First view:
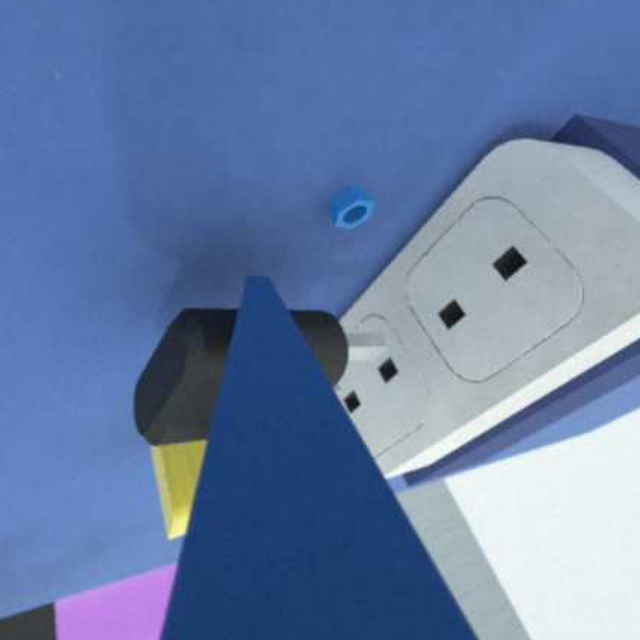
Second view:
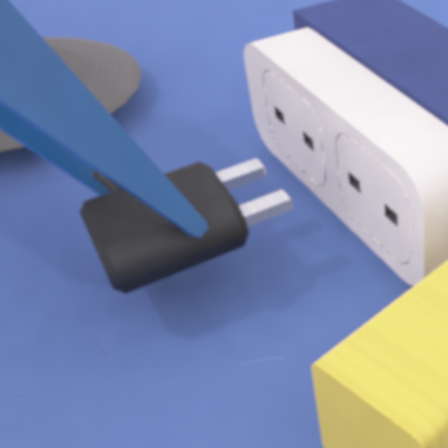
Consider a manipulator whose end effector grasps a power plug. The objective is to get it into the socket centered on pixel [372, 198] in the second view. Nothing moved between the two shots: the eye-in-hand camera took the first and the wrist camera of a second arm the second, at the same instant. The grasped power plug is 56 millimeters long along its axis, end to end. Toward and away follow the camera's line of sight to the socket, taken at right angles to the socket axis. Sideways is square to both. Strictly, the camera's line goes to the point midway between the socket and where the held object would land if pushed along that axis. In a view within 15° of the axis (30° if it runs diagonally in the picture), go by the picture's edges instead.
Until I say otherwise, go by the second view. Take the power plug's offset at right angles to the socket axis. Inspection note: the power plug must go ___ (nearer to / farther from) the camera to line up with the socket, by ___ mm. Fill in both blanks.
Nearer to, 16.2 mm
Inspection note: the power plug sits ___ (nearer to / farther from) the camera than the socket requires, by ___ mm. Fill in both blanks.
Farther from, 16.2 mm
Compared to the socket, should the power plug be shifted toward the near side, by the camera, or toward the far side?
Toward the near side, 16.2 mm.
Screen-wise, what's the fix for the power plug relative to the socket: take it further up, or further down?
Take it further down on the screen.
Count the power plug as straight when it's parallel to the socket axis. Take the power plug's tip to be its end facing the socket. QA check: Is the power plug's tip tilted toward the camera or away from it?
The tip is tilted 5° toward the camera.
